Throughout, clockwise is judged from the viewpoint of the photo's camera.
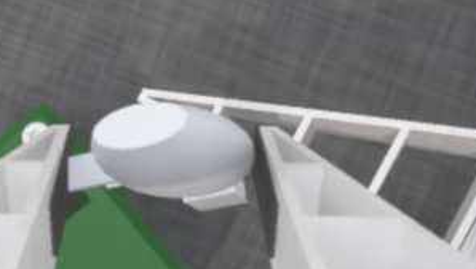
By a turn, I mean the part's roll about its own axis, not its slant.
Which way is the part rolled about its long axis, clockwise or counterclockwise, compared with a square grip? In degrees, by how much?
10° counterclockwise
